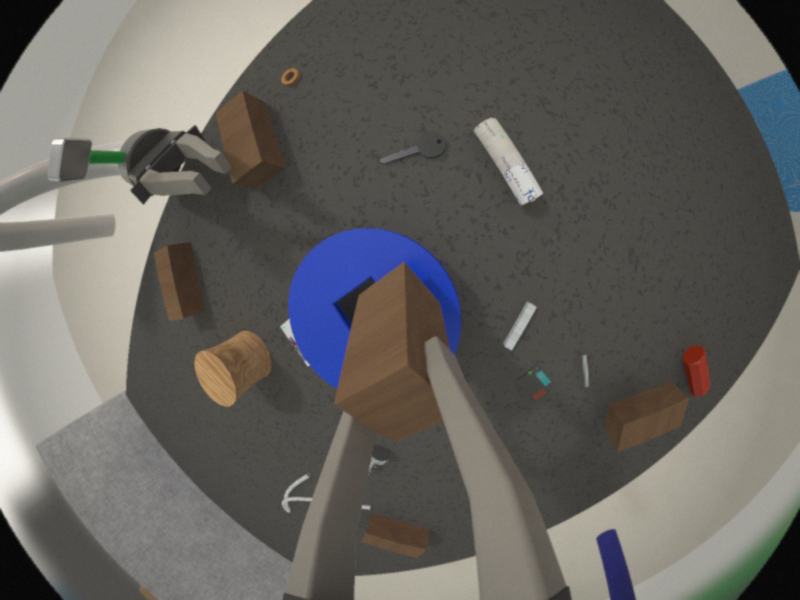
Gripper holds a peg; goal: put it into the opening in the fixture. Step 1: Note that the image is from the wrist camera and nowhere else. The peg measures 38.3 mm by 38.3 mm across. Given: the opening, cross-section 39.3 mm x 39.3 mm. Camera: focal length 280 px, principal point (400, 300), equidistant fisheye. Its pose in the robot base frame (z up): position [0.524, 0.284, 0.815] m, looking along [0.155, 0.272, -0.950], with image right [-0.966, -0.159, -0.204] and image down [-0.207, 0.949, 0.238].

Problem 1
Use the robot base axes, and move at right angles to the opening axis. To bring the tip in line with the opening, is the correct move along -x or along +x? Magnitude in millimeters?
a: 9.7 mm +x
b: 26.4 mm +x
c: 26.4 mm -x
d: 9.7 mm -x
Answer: b

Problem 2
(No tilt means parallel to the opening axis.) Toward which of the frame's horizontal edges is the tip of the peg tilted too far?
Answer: Toward the top edge

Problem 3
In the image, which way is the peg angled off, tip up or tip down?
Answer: Tip up

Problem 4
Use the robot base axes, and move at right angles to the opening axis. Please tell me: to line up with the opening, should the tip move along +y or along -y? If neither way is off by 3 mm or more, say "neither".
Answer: +y

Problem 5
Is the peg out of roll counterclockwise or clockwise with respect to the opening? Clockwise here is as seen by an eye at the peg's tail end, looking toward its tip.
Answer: counterclockwise

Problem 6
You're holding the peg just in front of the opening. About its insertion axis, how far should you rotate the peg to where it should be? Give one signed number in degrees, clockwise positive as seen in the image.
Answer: +3°

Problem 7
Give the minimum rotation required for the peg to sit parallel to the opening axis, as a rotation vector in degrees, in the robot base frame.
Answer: [15, 14, 0]
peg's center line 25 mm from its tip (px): (399, 320)

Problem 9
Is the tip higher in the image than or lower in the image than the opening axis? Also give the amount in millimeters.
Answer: 16.1 mm higher

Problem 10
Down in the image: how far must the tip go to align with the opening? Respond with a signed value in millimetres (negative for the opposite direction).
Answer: 16.1

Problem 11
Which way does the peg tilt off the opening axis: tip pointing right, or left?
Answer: left

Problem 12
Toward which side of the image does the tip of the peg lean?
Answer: Left
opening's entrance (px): (365, 312)
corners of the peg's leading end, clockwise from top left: (359, 295), (404, 261), (439, 302), (395, 331)
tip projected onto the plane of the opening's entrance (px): (404, 293)

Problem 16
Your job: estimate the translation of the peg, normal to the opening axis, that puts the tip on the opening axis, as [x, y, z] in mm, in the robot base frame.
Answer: [26.4, 20.7, 0.0]
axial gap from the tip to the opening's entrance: 15.1 mm
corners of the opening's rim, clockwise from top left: (332, 304), (371, 277), (401, 321), (361, 345)
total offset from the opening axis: 33.5 mm
